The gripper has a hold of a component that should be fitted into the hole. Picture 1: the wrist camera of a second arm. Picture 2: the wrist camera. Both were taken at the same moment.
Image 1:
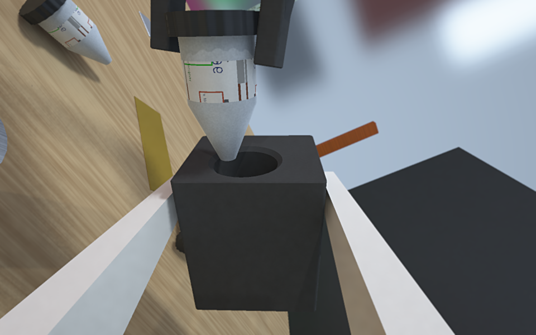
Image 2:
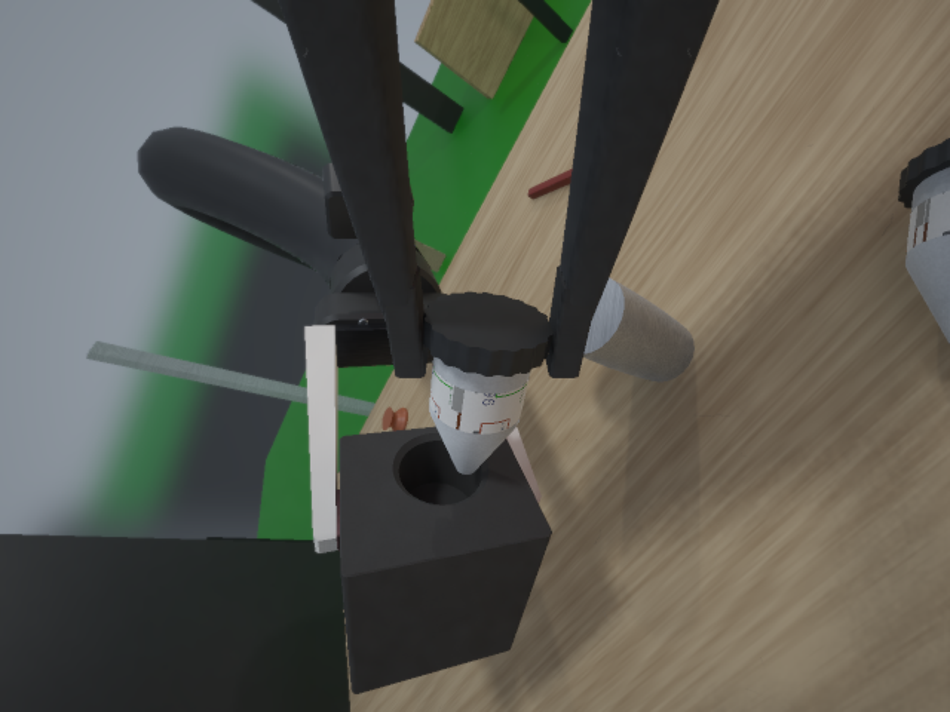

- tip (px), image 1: (228, 157)
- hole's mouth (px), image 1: (245, 159)
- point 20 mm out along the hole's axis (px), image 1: (242, 114)
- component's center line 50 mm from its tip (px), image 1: (216, 31)
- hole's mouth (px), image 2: (441, 465)
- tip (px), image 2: (465, 466)
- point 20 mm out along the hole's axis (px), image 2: (446, 419)
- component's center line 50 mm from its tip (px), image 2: (486, 336)
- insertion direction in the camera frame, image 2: [-0.12, 0.85, 0.52]
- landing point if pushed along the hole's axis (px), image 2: (465, 467)
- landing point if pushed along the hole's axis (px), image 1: (228, 158)
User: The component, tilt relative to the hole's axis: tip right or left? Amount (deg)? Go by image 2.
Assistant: 0.0 degrees
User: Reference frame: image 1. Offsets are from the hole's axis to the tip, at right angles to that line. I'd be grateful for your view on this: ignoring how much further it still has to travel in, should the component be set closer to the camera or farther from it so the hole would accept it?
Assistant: closer
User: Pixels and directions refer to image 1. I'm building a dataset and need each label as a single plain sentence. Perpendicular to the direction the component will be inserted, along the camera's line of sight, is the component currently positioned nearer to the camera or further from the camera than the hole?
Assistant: It is positioned further from the camera.
